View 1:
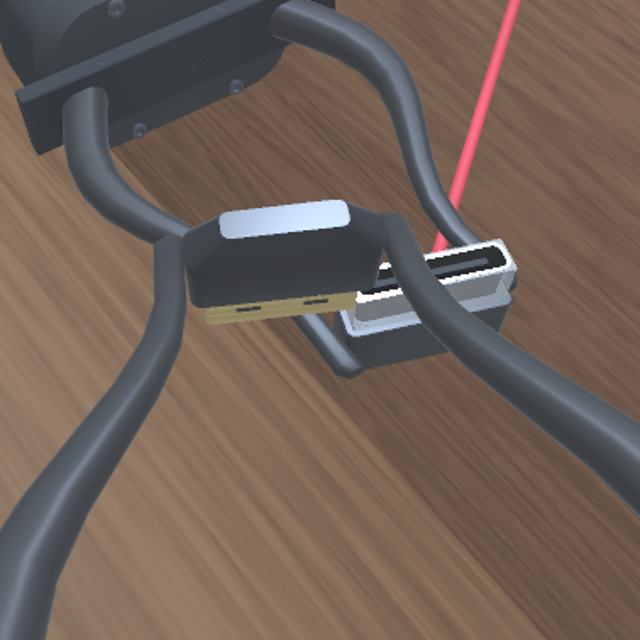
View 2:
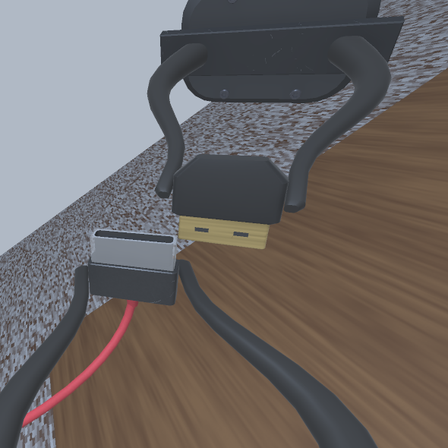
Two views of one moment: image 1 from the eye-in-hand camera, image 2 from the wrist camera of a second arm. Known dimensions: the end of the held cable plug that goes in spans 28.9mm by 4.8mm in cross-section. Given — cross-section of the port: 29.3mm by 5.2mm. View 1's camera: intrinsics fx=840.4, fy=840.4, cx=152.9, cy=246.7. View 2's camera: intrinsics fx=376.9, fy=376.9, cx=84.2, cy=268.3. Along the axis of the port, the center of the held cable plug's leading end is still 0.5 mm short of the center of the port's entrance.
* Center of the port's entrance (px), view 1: (430,270)
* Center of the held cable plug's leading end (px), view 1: (279,306)
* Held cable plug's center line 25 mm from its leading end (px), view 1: (283,233)
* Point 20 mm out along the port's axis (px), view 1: (447,205)
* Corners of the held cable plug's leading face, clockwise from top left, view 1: (203,304), (351,288), (356,309), (206,325)
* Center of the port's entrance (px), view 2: (133,236)
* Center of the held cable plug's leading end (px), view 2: (220,241)
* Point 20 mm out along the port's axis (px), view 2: (133,184)
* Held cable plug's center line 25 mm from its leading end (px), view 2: (229,170)
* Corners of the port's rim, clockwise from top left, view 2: (97,229), (174,236), (172,243), (93,236)
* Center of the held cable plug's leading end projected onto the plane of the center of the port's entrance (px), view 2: (219,242)
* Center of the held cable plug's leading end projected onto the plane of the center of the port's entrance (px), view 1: (279,308)

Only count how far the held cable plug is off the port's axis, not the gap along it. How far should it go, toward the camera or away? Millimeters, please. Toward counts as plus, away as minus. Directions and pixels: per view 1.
-13.7 mm

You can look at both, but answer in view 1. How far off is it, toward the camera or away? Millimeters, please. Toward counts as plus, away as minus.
+13.7 mm

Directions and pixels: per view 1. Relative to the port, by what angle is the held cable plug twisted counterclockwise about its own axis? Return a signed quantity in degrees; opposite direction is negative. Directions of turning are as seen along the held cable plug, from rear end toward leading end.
-6

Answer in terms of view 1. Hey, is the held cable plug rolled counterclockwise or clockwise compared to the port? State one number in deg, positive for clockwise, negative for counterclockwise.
6

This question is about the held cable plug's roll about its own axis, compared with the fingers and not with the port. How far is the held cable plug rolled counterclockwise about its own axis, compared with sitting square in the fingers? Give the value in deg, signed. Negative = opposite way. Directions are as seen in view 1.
1

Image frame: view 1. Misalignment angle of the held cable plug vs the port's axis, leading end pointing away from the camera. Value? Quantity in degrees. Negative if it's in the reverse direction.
2

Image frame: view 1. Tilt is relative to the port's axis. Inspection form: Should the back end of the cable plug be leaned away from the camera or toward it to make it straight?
The back end should be leaned 2° away from the camera.

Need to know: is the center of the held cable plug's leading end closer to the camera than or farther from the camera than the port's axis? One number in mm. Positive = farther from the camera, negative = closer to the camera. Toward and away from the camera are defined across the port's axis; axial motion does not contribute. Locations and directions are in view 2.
-1.1

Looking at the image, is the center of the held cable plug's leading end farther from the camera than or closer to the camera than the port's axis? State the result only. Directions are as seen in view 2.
Closer
